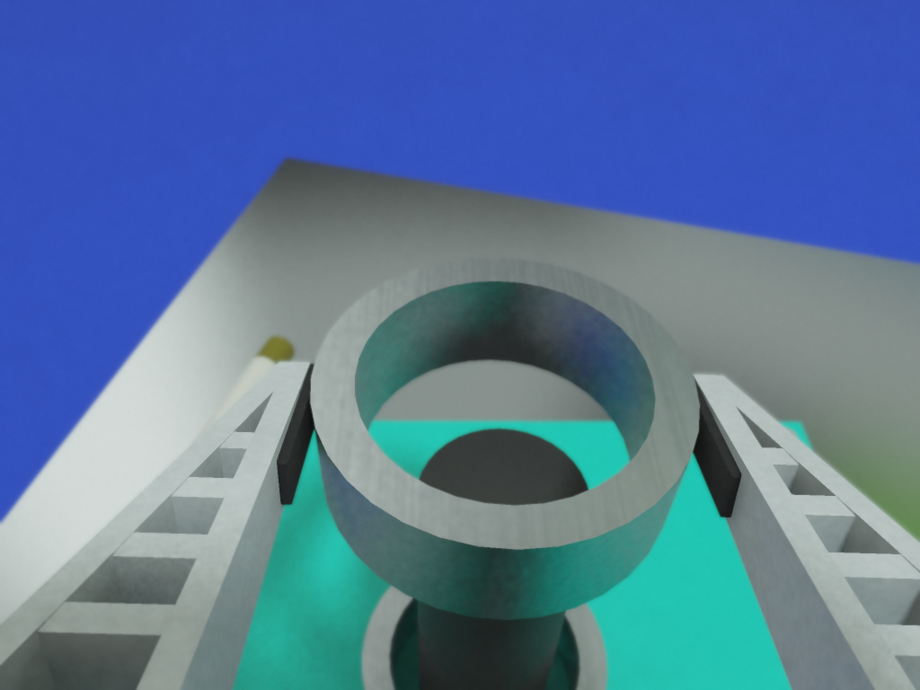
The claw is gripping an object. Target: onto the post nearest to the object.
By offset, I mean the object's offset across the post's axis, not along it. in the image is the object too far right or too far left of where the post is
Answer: too far left
